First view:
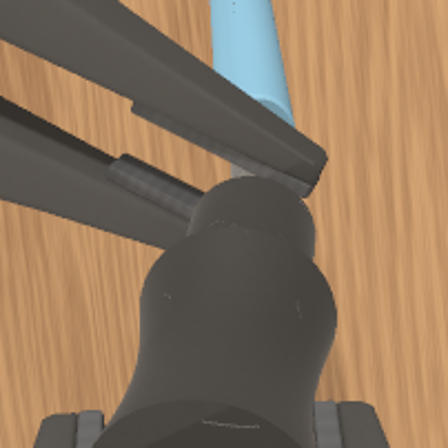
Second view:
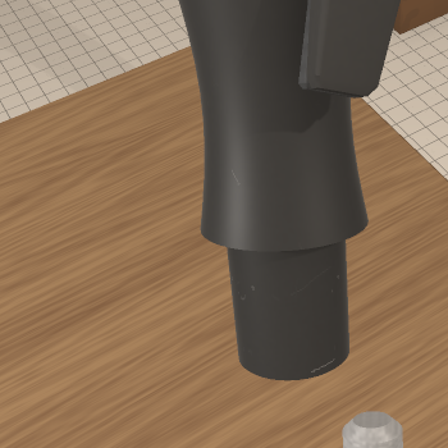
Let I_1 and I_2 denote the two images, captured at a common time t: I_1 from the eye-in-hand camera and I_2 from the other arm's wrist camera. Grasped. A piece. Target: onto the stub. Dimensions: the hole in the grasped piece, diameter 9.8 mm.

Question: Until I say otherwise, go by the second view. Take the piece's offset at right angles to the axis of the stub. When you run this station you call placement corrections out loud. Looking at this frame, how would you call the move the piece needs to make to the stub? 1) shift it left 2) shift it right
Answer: 2
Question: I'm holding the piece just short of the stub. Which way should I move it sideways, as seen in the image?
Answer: Right.
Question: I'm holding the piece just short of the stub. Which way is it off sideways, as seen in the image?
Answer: Left.
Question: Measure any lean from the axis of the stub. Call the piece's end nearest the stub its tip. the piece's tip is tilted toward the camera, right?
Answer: no
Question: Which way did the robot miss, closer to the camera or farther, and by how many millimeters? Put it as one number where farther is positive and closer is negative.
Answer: -6.6 mm
